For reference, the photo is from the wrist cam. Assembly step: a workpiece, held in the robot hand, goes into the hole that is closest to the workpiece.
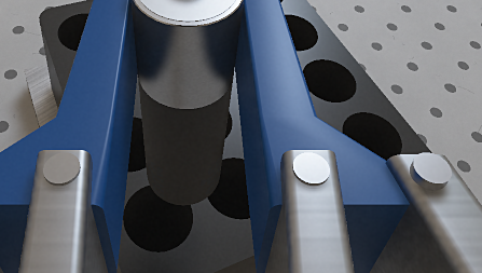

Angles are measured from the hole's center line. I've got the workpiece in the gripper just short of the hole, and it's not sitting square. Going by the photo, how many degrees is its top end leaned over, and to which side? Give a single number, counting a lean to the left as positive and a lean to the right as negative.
4°

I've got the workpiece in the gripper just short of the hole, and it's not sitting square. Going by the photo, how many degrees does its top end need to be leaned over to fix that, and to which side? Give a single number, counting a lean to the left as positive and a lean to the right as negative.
-4°

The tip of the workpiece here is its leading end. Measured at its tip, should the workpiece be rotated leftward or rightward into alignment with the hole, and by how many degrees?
Leftward, 4°

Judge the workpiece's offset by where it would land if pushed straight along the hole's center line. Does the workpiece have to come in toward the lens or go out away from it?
in

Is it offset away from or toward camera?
Away

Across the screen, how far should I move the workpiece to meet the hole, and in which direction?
5.6 mm to the left
